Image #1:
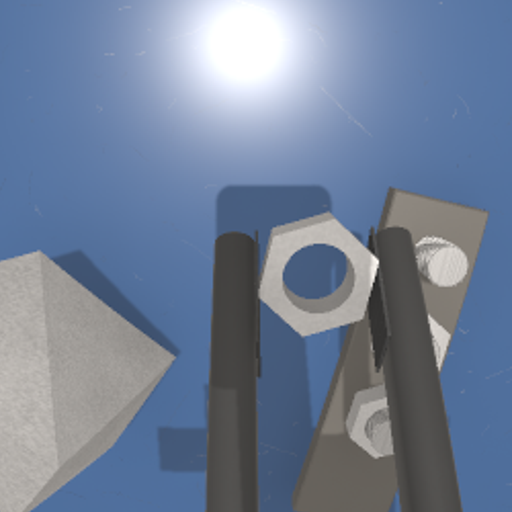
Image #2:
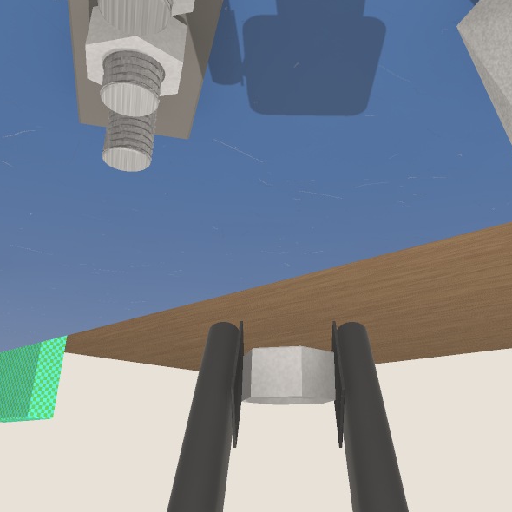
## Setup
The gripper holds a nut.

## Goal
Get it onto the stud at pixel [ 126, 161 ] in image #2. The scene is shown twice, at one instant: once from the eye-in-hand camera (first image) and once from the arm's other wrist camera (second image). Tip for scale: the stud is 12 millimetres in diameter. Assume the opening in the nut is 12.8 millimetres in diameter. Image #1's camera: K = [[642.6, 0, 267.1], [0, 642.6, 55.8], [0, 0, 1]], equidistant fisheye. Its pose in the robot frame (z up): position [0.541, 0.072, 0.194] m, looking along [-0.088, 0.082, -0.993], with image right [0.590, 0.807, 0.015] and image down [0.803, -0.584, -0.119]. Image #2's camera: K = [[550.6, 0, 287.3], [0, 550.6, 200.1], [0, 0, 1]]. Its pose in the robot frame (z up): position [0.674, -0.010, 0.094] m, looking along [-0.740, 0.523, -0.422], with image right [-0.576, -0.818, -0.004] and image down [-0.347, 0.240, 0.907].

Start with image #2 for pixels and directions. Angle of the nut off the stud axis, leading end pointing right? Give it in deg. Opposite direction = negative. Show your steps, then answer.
Leading end at (287, 354)
10 mm back along its center line: (287, 399)
If it were straight, that would be at (287, 399)
The difference has a component of 0.0 px right
At about 4.42 px/mm, that's 0.0 / 4.42 = 0.0 mm
Its rear end leans asin(0.0 / 10) = 0° that way
=> 0
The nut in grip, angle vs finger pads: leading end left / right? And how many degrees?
0°
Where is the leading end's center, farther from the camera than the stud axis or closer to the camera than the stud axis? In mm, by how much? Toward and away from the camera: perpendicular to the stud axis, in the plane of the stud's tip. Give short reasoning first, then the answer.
Image #2: leading end at (287, 354), stud at (126, 161)
Image #1: leading end at (313, 267), stud at (448, 266)
Let g be the gap along the axis, d the offset away from image #2's camera, and s the offset to the right in image #2
s ≈ 41.3 mm
In image #2 it looks 38.4 mm out along the axis: 0.89 g + 0.46 d - 0.08 s = 38.4
In image #1 it looks 14.7 mm across the axis (down is positive): -0.89 d + 0.46 s = 14.7
Solving: g = 44.4 mm, d = 4.8 mm
=> Farther, 4.8 mm
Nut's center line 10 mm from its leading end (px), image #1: (318, 278)
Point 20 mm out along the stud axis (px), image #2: (115, 237)
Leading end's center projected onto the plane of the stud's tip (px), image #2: (288, 182)
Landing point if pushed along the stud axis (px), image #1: (299, 232)
